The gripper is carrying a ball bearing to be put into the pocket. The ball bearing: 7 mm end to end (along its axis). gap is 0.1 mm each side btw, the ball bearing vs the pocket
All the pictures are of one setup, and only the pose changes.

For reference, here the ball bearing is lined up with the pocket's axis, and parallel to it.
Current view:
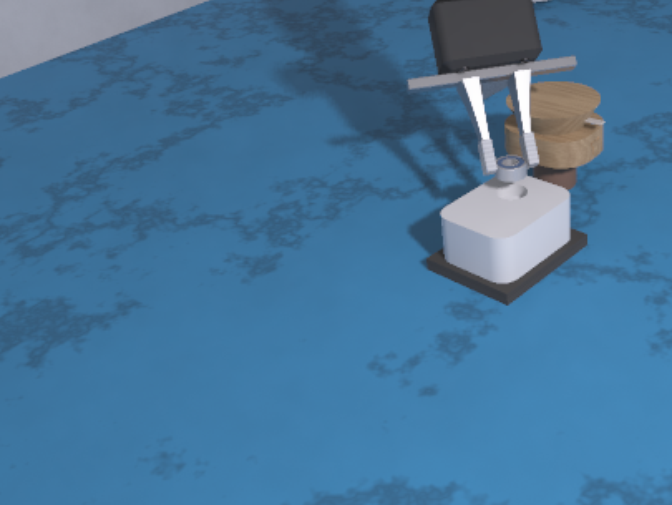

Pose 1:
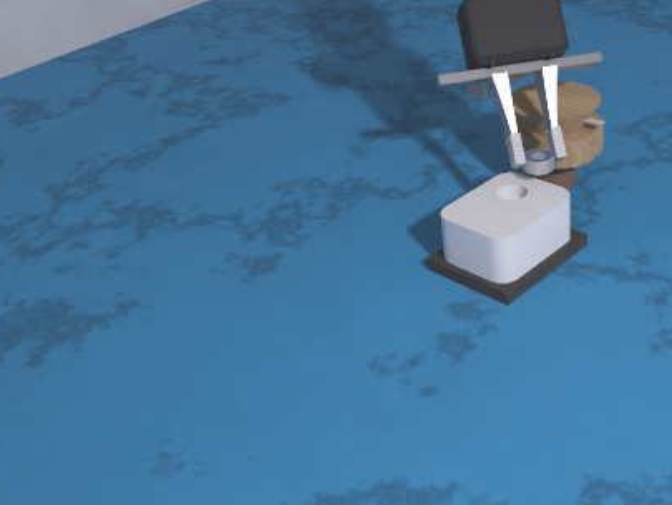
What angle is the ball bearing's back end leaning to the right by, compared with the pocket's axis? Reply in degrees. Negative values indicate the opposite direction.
0
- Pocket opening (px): (511, 191)

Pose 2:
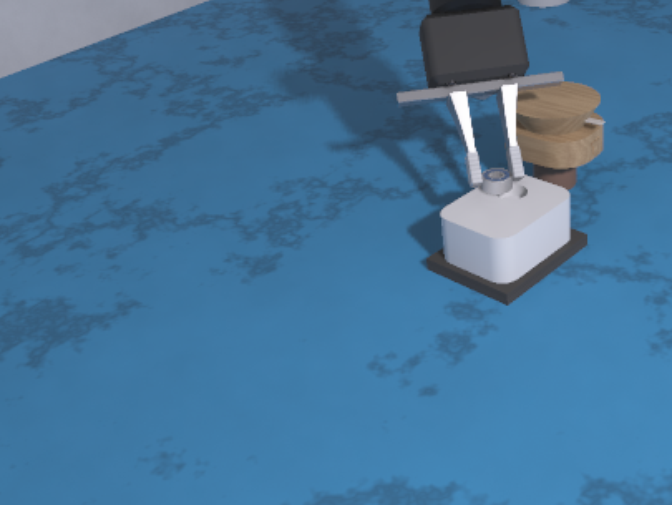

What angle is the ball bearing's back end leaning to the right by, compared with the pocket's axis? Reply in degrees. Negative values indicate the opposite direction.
+2
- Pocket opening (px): (511, 191)

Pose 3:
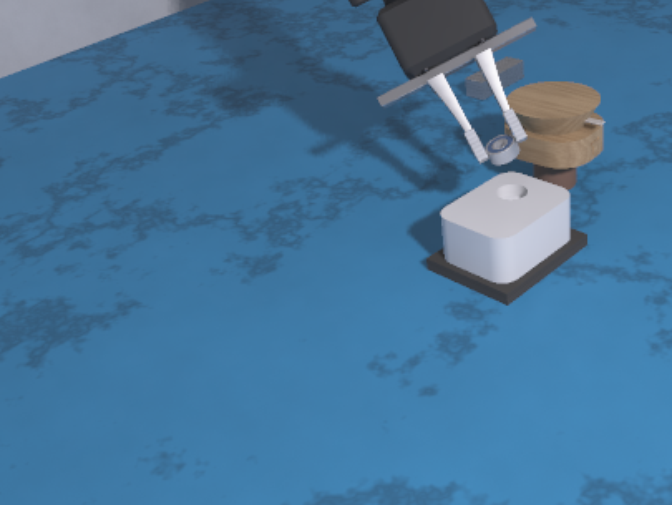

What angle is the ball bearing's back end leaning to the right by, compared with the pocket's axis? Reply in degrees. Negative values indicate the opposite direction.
-20
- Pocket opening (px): (511, 191)

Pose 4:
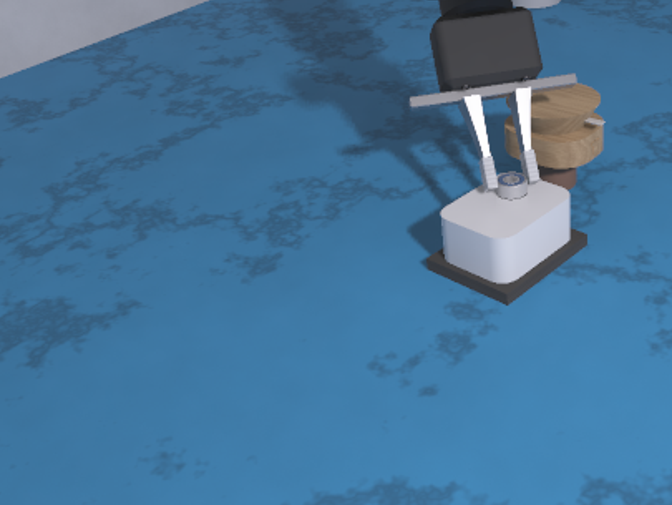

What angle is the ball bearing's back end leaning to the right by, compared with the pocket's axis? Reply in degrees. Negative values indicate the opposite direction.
0
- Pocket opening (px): (511, 191)

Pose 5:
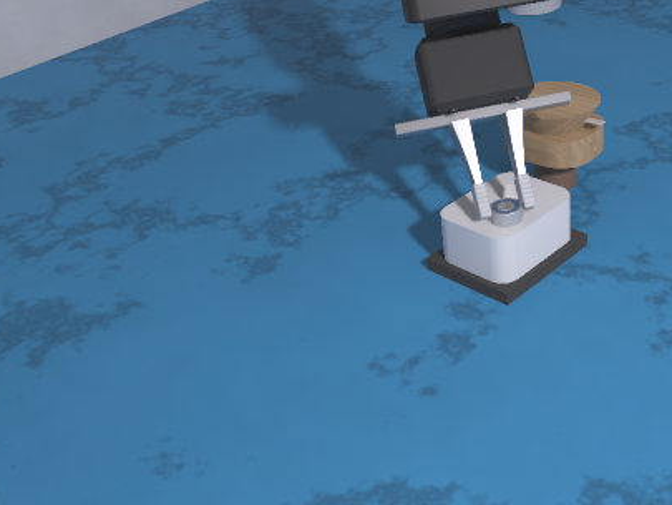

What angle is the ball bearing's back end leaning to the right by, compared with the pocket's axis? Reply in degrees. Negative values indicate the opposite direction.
-3
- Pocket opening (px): (511, 191)

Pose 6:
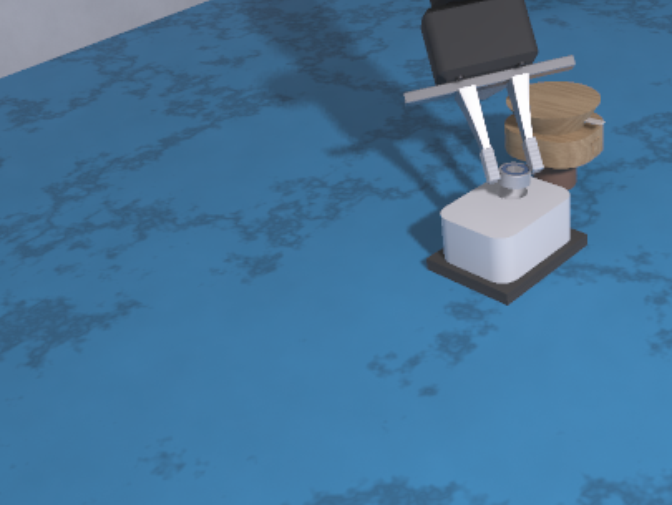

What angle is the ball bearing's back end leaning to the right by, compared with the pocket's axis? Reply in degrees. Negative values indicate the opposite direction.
+5
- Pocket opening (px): (511, 191)

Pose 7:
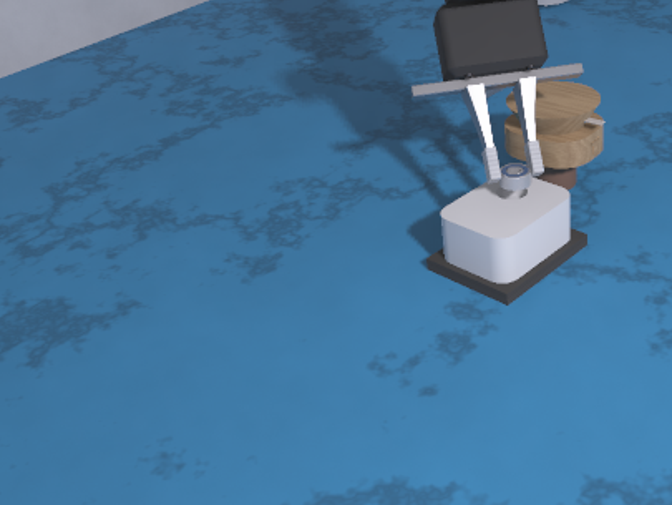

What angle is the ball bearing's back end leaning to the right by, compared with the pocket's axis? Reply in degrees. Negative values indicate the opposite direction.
0
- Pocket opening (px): (511, 191)
